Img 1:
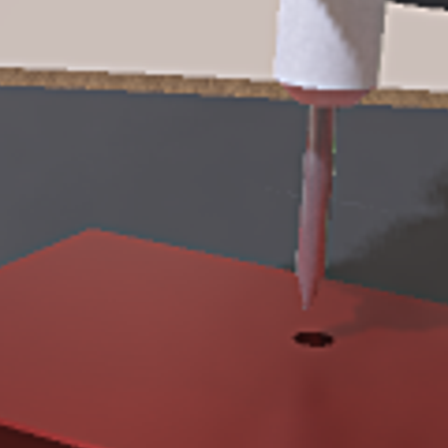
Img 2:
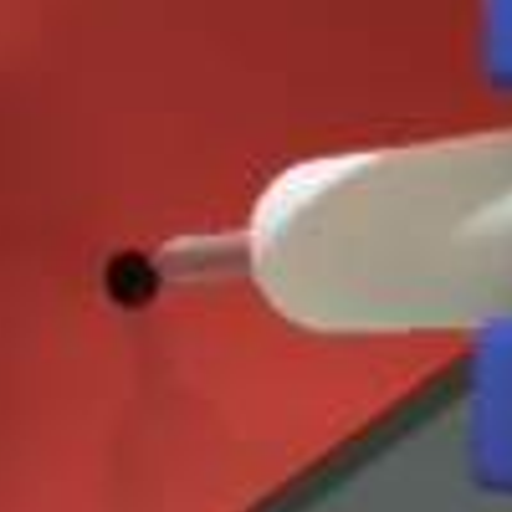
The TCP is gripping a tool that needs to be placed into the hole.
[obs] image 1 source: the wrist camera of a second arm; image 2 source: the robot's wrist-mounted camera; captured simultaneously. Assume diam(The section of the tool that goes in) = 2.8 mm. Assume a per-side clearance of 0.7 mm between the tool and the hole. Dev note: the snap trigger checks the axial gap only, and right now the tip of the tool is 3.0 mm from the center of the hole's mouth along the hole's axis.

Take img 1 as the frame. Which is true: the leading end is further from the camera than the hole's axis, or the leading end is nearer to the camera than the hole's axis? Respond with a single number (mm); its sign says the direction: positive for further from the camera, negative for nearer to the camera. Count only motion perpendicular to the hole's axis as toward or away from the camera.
-1
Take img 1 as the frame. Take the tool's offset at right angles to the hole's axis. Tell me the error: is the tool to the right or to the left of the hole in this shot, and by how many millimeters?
To the left, 1 millimeter
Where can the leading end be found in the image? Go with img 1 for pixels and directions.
(307, 311)
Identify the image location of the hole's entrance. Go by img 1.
(313, 339)
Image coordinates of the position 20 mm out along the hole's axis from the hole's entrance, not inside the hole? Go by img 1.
(329, 140)
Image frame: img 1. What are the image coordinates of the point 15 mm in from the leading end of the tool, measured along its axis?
(319, 161)
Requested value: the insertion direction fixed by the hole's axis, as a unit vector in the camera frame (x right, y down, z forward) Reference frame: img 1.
[-0.11, 0.94, 0.32]
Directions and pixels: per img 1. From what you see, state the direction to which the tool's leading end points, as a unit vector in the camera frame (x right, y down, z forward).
[-0.11, 0.94, 0.32]
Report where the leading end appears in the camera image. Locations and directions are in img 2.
(151, 263)
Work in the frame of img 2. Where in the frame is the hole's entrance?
(132, 279)
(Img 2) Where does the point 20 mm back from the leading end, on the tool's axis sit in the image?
(303, 248)
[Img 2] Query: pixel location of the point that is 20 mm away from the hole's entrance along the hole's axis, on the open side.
(278, 267)
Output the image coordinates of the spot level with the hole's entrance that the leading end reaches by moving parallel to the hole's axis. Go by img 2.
(131, 265)
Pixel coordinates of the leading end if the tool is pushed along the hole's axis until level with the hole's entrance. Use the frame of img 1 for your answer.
(305, 340)
